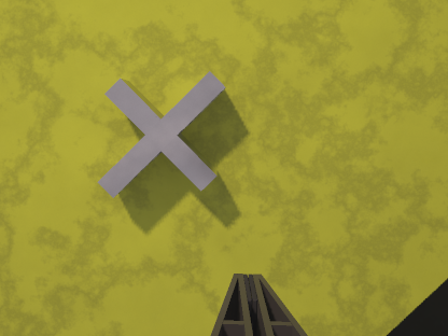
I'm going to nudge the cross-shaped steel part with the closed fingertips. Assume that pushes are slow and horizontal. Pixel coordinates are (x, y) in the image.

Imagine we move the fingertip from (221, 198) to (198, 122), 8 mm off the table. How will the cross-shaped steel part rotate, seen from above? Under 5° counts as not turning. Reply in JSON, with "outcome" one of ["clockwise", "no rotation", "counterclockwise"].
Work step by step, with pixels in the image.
In the image, it goes mostly up.
The center of mass is at (163, 133).
The push's line passes right of the center of mass.
Pushing up, right of the center of mass, turns it counterclockwise.
Answer: {"outcome": "counterclockwise"}
